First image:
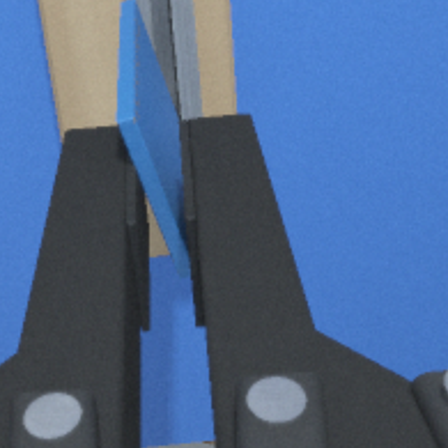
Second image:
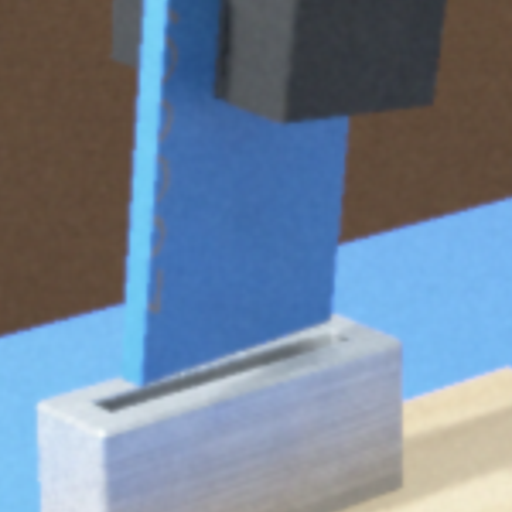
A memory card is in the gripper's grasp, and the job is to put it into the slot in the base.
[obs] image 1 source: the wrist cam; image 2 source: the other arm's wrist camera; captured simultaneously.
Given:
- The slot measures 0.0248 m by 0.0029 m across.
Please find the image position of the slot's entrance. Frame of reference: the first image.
x=166, y=69
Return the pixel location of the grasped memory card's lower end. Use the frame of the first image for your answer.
x=154, y=72
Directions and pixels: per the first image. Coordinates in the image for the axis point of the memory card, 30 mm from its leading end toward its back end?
x=158, y=193
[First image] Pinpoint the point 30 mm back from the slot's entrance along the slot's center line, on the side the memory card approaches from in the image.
x=182, y=168
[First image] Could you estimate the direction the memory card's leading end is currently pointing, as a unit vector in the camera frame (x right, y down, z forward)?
[0.00, -0.55, 0.83]
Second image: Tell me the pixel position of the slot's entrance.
x=225, y=368
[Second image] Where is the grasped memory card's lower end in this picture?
x=230, y=350
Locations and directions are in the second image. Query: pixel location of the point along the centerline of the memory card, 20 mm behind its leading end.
x=248, y=116
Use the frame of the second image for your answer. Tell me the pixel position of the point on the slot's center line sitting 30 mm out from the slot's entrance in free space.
x=216, y=19
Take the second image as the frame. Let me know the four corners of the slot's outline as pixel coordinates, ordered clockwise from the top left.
x=91, y=401, x=330, y=329, x=351, y=338, x=111, y=411
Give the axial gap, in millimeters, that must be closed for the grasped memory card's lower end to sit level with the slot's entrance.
2.4 mm
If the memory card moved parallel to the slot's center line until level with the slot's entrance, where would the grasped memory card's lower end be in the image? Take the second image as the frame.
x=231, y=377
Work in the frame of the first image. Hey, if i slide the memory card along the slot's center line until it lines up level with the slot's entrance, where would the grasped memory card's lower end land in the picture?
x=153, y=66
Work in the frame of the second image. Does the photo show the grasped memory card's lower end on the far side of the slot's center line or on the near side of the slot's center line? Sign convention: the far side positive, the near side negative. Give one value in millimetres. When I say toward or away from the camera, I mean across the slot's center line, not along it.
-2.0
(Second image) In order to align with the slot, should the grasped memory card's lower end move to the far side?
Yes
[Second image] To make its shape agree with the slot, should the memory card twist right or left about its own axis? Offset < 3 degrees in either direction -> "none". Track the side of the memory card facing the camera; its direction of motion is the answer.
Left
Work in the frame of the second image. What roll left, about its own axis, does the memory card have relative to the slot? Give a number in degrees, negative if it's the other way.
-12
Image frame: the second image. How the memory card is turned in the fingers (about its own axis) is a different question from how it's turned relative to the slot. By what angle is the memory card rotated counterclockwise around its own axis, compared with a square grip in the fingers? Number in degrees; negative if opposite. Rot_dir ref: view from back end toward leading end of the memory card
12
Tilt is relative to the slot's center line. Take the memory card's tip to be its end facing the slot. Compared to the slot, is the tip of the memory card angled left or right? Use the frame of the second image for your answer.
Left.
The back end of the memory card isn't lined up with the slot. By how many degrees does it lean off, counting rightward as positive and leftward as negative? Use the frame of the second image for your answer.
+5°
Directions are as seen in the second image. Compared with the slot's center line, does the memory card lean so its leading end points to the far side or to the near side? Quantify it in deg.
Near side, 1 degree
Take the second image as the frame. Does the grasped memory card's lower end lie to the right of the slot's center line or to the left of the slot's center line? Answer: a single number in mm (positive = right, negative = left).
0.4
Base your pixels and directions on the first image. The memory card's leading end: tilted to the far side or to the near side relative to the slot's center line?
Near side
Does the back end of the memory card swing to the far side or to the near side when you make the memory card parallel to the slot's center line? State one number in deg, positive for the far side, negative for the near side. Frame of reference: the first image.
-5
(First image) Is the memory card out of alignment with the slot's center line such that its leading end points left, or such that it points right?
Right
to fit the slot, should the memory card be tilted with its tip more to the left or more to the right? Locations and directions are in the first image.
left
